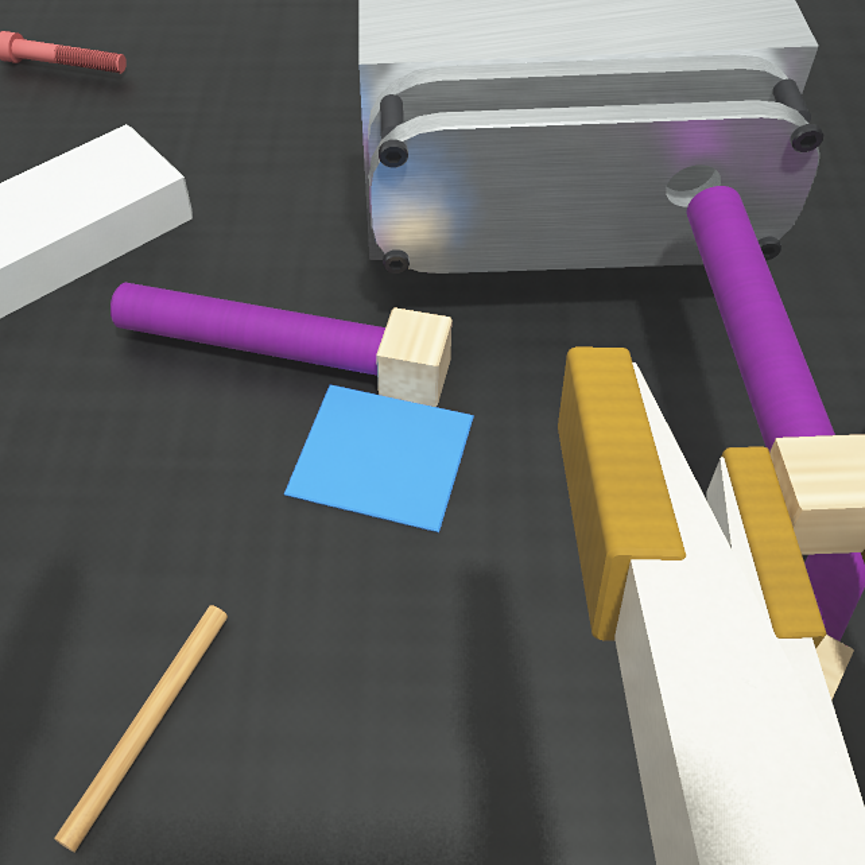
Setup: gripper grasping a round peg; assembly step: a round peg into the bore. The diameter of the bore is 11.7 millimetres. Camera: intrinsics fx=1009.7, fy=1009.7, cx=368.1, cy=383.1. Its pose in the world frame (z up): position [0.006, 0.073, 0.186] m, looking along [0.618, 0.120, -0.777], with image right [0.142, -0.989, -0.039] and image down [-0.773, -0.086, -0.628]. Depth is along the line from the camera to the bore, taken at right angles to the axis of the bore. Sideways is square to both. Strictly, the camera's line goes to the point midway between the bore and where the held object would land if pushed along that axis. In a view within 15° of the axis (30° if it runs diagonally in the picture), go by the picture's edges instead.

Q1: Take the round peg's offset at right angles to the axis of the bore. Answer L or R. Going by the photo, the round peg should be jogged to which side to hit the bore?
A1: L
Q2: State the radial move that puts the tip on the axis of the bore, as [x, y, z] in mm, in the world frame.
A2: [-0.5, 3.2, 0.9]
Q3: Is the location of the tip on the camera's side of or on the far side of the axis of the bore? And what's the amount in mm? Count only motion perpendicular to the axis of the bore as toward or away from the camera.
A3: 2.2 mm to the far side
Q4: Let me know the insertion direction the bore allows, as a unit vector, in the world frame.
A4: [0.99, 0.15, 0.00]
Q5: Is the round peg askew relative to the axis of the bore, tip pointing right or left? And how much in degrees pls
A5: 1° left
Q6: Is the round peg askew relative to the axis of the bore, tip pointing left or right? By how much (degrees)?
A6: 1° left
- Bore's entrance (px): [693, 186]
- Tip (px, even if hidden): [712, 204]
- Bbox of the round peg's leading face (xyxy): [690, 186, 735, 220]
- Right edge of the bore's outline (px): [720, 176]
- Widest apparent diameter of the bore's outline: 57 px
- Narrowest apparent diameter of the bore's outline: 39 px
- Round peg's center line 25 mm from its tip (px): [742, 285]
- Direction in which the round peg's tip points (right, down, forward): [-0.02, -0.77, 0.64]
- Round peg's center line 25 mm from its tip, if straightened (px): [740, 287]
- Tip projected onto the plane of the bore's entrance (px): [707, 188]
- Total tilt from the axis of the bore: 1°
